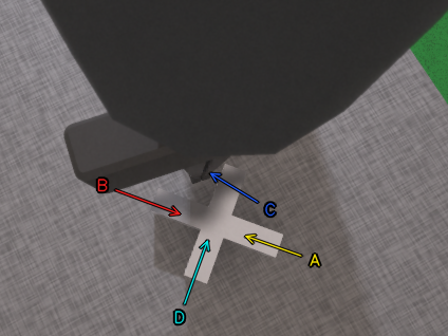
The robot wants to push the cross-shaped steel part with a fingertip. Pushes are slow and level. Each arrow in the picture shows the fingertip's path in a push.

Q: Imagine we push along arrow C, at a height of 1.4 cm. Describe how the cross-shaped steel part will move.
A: It slides, and turns counterclockwise by about 35° (seen from above).
